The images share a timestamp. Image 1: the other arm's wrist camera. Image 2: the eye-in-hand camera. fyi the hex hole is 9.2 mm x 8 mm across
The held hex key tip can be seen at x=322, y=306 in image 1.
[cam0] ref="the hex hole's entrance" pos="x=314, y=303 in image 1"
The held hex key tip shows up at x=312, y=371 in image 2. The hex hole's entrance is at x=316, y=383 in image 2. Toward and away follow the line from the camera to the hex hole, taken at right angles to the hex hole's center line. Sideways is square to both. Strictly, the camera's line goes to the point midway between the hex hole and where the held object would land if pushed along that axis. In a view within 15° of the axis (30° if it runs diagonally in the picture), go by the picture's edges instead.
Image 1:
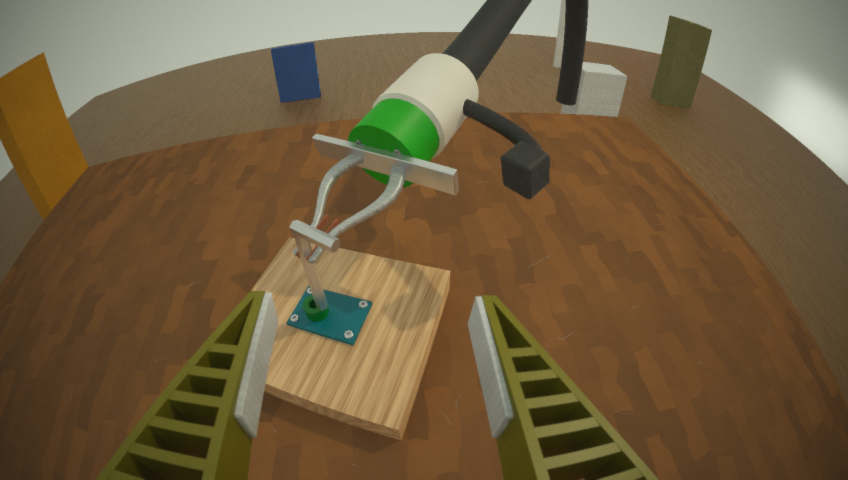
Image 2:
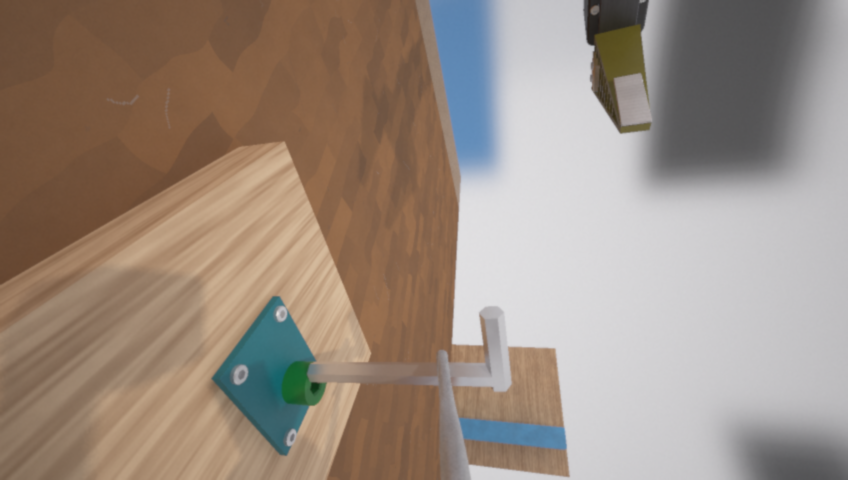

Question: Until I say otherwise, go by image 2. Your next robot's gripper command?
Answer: Tilt the held hex key's tail end 2° down in the image, pivoting on its tip. Twist it 13° counterclockwise, as seen from its tail end. Shift the held hex key 4.8 mm down in the image and 6.3 mm away from the camera. Then slide it straight in.
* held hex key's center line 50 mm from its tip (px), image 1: x=309, y=263
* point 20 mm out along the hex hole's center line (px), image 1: x=307, y=286
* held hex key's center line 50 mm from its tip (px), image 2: x=420, y=373
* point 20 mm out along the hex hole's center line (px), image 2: x=357, y=386
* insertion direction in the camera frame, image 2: [-0.97, 0.04, 0.25]
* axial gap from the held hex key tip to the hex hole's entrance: 0.3 mm
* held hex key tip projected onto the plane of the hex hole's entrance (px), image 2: x=311, y=371
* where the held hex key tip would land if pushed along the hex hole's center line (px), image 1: x=322, y=306
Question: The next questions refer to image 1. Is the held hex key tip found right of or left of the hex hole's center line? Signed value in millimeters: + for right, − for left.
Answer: +5.2
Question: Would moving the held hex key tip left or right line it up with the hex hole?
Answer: left
